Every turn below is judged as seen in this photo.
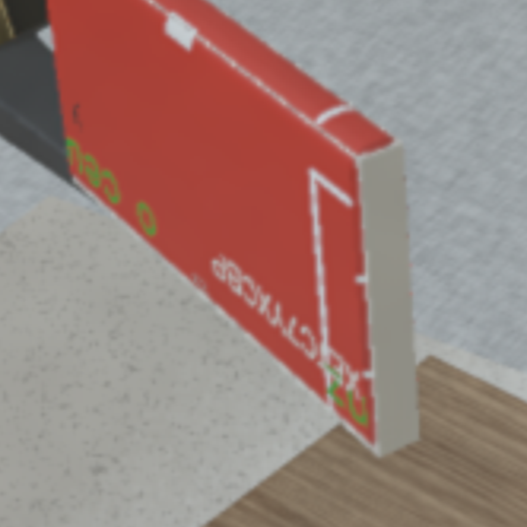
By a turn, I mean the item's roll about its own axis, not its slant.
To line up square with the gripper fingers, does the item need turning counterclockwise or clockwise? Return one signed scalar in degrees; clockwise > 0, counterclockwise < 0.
-10
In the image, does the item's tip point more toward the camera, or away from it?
toward
